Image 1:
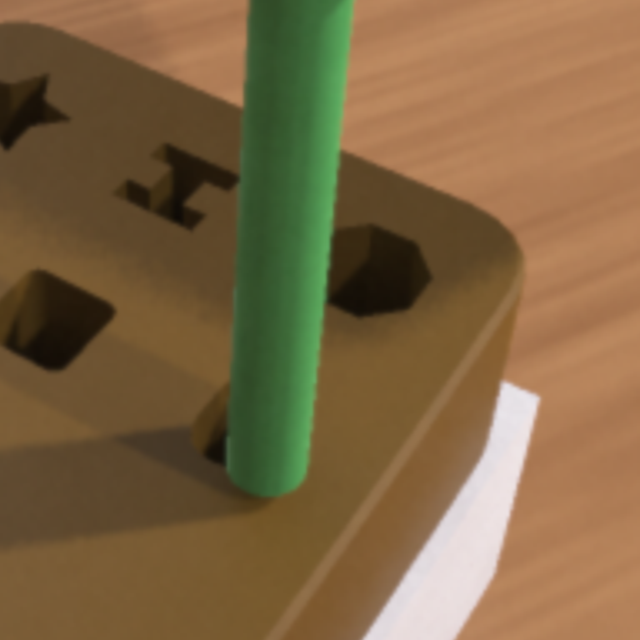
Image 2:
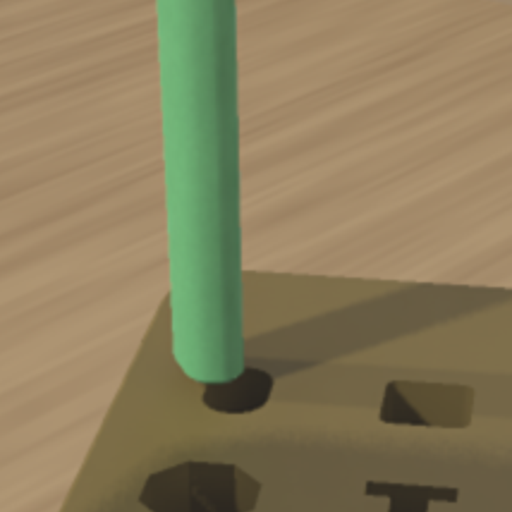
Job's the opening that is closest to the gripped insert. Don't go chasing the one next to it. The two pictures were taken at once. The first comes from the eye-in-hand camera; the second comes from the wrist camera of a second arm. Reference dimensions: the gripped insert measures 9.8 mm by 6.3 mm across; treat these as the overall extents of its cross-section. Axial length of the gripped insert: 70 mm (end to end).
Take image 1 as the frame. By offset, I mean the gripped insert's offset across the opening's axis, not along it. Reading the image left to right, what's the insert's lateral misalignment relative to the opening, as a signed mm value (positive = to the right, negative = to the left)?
+1.9 mm
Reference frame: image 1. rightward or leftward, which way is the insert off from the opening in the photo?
rightward
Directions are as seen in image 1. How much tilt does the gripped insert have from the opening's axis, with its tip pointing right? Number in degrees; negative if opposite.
0
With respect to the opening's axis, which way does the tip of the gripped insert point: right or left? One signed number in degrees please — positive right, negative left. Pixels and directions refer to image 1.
0
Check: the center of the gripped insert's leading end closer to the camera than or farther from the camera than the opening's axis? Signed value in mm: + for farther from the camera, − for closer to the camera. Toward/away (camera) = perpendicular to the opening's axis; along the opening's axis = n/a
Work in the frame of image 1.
-4.2
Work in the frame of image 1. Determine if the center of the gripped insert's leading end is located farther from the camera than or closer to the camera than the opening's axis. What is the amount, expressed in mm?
4.2 mm closer
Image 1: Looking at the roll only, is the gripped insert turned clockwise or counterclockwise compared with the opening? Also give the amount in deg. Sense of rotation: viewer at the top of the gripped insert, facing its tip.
30° counterclockwise
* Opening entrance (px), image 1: [245, 419]
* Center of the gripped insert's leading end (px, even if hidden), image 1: [266, 453]
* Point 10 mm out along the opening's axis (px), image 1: [249, 338]
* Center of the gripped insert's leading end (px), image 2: [209, 366]
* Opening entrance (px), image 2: [238, 389]
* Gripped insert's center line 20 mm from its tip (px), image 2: [202, 186]
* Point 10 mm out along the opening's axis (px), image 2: [236, 303]
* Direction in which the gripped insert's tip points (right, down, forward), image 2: [-0.01, 0.80, 0.60]
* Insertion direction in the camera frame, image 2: [-0.01, 0.80, 0.60]
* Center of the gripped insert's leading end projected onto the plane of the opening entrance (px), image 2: [209, 375]
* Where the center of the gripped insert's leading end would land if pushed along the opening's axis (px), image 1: [266, 461]
